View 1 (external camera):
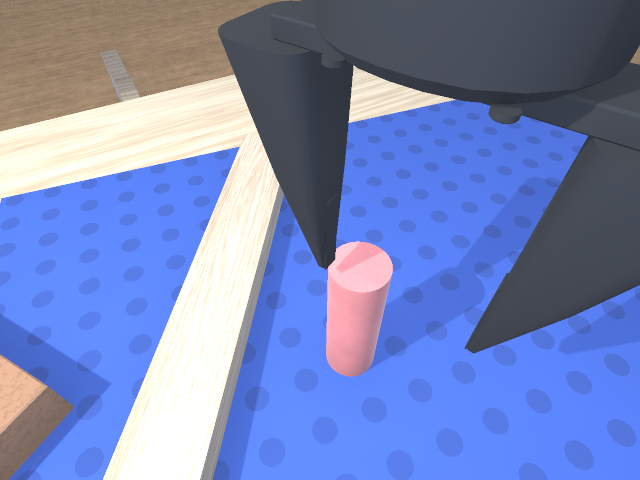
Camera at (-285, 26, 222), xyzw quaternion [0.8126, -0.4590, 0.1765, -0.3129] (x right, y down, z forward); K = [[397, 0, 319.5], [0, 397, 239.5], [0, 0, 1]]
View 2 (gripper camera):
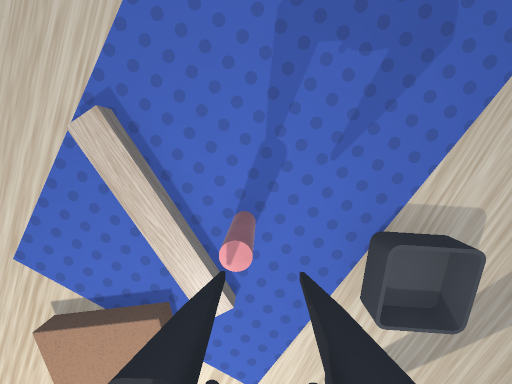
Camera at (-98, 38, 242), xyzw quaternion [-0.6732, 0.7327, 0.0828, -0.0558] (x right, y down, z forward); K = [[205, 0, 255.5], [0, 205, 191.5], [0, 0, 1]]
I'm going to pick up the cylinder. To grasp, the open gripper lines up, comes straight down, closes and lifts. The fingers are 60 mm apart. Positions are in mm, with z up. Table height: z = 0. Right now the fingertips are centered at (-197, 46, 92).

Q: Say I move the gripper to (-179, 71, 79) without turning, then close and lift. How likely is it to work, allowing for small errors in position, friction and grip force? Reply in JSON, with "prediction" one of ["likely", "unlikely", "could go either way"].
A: {"prediction": "likely"}
